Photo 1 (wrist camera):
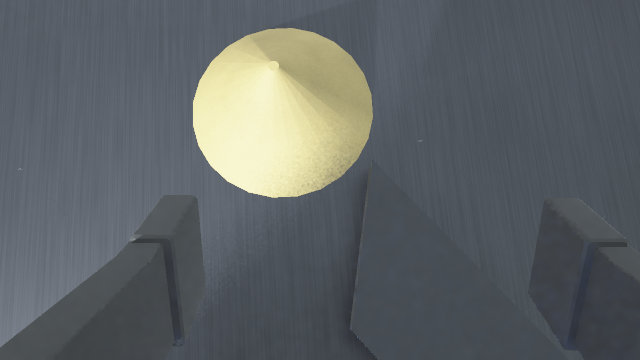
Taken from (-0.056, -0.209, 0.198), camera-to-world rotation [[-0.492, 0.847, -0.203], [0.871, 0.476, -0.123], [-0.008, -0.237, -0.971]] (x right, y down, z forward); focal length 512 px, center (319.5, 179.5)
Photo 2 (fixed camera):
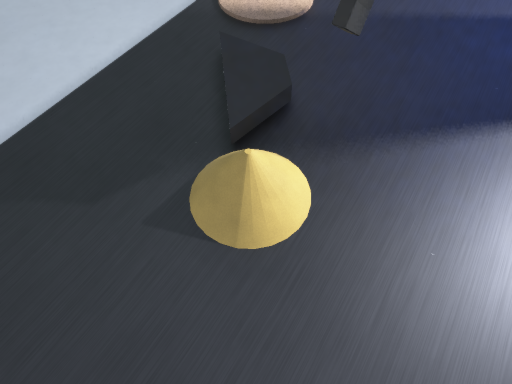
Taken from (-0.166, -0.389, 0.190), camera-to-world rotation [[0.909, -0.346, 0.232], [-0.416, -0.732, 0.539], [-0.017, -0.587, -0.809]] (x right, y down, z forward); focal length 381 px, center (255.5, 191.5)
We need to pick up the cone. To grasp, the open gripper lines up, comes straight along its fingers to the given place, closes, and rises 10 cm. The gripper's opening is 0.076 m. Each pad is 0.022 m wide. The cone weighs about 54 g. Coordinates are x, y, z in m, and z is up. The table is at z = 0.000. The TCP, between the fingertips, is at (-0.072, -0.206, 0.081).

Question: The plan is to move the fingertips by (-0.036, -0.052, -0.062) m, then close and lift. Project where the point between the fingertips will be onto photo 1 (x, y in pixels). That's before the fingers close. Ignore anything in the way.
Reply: (277, 111)

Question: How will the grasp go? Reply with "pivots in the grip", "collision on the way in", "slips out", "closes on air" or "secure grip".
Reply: slips out

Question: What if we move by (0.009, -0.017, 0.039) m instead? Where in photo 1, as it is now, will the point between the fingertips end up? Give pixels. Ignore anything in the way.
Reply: (264, 218)

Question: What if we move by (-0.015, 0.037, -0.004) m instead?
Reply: (538, 272)
